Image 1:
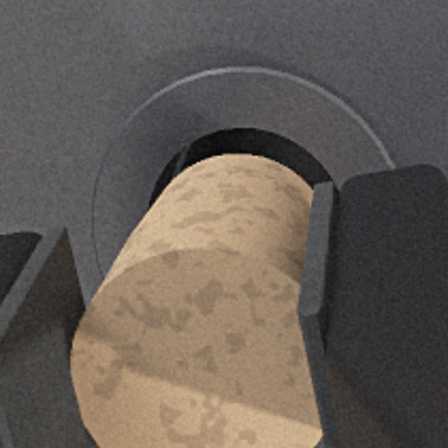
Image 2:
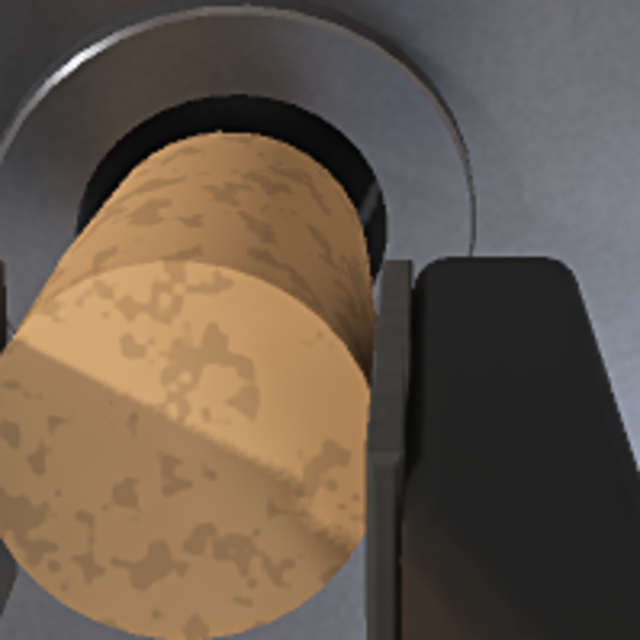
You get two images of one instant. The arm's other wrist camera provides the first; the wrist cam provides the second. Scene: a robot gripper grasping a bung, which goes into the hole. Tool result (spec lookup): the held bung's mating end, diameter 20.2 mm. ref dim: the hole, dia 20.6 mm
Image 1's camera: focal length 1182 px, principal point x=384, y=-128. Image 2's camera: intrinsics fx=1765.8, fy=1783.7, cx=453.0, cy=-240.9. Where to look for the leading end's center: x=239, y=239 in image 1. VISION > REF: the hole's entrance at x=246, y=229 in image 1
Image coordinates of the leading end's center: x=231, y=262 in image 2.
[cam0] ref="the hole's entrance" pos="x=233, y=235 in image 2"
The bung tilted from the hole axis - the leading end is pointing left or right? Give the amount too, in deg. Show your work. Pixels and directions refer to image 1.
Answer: Leading end at x=239, y=239
20 mm back along its center line: x=209, y=356
If it were straight, that would be at x=178, y=328
The difference has a component of 30.1 px right
At about 12.04 px/mm, that's 30.1 / 12.04 = 2.5 mm
Its back end leans asin(2.5 / 20) = 7° that way, so its leading end points left
=> left, 7°
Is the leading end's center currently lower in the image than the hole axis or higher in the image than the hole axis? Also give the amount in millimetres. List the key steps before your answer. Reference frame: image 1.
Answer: Leading end at x=239, y=239, hole at x=246, y=229
Gap along the axis ≈ 3.0 mm
Pushed straight in, it lands at x=246, y=228
Its miss has a component of 1.0 px up in the image
Scale that way ≈ 9.81 px/mm
Offset = 1.0 / 9.81 = 0.1 mm
=> higher, 0.1 mm
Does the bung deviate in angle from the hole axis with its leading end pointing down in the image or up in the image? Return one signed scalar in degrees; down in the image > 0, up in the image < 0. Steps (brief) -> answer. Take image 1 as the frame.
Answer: Leading end at x=239, y=239
20 mm back along its center line: x=209, y=356
If it were straight, that would be at x=178, y=328
The difference has a component of 27.3 px down in the image
At about 12.08 px/mm, that's 27.3 / 12.08 = 2.3 mm
Its back end leans asin(2.3 / 20) = 7° that way, so its leading end points up in the image
=> -7
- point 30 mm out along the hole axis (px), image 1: x=150, y=370
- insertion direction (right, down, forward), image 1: [0.13, -0.05, 0.99]
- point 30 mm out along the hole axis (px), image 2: x=224, y=564
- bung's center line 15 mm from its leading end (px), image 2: x=199, y=381
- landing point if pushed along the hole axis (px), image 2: x=232, y=236
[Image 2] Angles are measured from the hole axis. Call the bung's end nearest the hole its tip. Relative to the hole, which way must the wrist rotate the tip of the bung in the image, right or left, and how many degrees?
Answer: Left, 6 degrees
